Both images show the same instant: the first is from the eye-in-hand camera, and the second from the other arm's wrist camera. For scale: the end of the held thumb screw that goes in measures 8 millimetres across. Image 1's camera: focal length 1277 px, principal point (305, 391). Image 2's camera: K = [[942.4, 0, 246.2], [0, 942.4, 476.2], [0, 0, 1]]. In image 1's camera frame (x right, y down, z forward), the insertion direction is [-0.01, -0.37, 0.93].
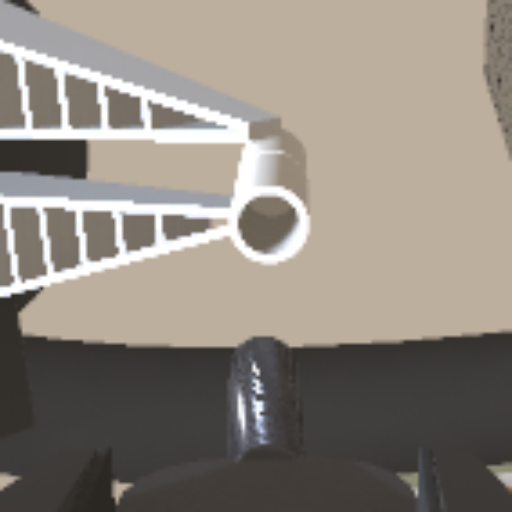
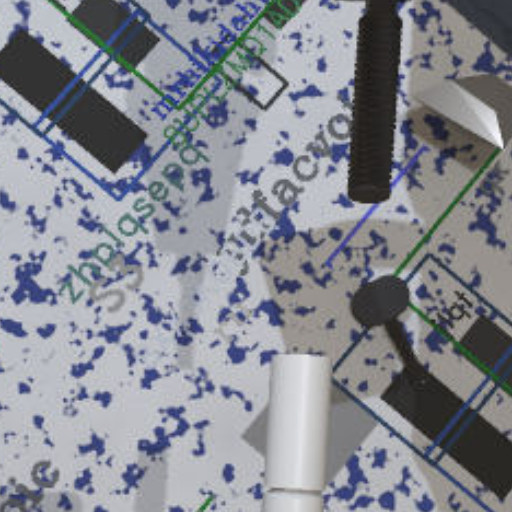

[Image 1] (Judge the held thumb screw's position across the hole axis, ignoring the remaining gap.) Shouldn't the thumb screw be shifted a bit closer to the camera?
Yes
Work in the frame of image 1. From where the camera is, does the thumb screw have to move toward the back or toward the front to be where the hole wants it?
front
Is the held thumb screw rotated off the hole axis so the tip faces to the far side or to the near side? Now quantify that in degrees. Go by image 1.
0 degrees
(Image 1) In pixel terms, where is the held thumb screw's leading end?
(263, 365)
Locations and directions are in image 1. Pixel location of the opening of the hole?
(268, 224)
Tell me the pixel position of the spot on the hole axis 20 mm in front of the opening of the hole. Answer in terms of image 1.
(265, 265)
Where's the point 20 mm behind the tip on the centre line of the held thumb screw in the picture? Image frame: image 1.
(265, 434)
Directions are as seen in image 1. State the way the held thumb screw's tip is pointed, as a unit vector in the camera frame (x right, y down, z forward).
[-0.04, -0.38, 0.93]
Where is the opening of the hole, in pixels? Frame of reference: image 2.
(302, 358)
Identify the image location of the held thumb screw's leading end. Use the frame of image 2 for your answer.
(368, 196)
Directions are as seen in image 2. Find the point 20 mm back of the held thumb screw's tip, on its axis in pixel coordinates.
(376, 84)
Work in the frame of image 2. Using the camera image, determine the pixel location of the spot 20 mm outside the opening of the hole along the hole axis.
(308, 244)
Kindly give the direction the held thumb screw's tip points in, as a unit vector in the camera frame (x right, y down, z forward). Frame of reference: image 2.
[-0.07, 1.00, -0.03]
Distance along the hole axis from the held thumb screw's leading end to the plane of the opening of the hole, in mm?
29 mm
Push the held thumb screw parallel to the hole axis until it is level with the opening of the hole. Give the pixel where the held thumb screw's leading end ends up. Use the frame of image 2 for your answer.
(358, 361)
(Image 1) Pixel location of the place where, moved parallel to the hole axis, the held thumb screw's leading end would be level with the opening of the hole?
(268, 293)
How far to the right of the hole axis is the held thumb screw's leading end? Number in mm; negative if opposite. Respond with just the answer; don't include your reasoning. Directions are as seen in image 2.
10
